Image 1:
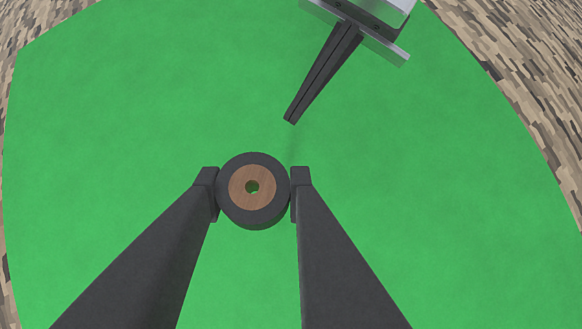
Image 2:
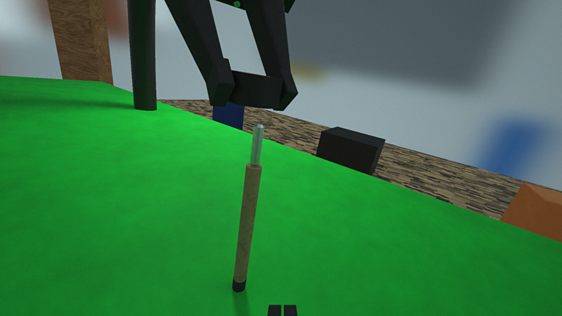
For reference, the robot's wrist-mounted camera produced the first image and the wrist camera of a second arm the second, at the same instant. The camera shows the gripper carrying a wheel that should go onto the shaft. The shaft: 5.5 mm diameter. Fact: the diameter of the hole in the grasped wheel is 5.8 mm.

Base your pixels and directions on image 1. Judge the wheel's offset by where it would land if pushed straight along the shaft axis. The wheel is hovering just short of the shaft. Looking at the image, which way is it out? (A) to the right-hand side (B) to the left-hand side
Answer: B

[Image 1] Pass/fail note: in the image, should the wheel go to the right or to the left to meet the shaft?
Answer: To the right

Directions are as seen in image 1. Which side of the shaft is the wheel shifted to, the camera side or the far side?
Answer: The camera side, 15.6 mm.

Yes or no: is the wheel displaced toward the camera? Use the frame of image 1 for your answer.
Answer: Yes
